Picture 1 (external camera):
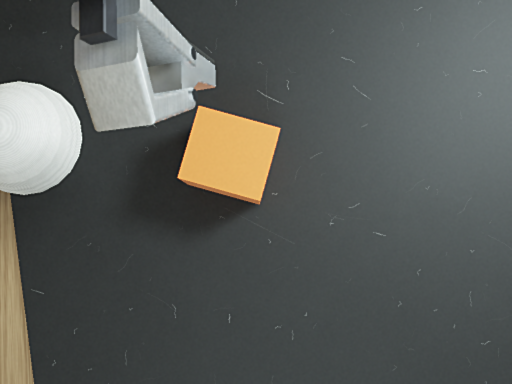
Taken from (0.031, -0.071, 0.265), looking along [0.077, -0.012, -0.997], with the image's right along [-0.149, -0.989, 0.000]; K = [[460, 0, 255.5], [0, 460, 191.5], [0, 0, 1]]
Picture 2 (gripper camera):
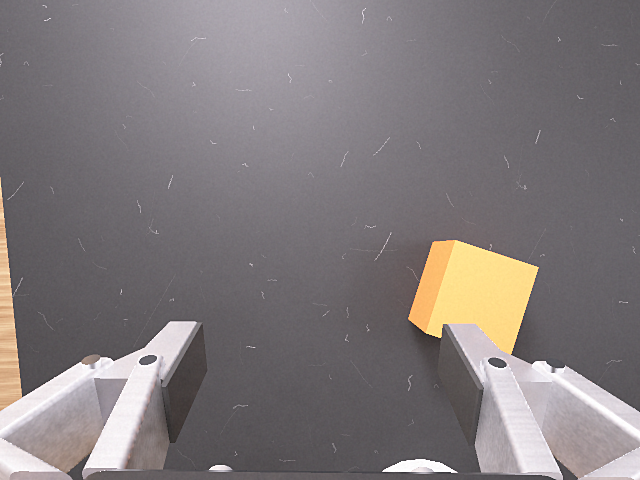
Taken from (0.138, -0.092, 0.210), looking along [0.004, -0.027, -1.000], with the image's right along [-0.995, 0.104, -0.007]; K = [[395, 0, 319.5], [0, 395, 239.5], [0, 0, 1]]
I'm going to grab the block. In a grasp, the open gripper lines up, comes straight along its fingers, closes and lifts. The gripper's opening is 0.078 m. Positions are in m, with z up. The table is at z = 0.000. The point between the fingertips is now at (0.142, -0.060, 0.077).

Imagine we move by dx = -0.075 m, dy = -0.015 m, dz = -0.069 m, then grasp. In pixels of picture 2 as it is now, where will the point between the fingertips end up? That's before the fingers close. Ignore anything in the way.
(467, 269)

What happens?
It's held firmly, and lifts cleanly.
